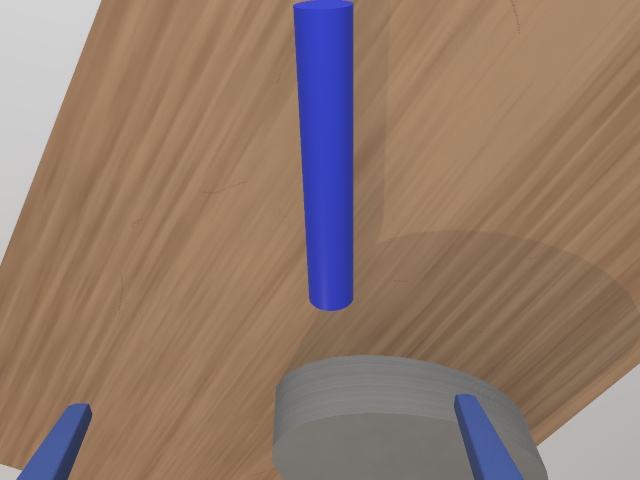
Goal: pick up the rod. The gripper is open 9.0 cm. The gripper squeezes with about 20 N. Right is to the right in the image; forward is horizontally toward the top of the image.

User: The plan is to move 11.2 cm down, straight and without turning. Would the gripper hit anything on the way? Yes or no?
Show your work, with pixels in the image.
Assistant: Path of the gripper's tip: (273, 404) to (286, 197)
Height above the table: 12.9 cm to 1.7 cm
Nothing is in the way.
Answer: No

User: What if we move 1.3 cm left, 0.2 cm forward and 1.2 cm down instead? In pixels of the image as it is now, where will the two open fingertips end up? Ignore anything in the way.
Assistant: (53, 370) and (394, 362)

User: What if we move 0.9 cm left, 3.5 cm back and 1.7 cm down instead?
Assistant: (103, 446) and (397, 438)

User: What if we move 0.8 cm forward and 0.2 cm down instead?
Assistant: (86, 381) and (457, 373)
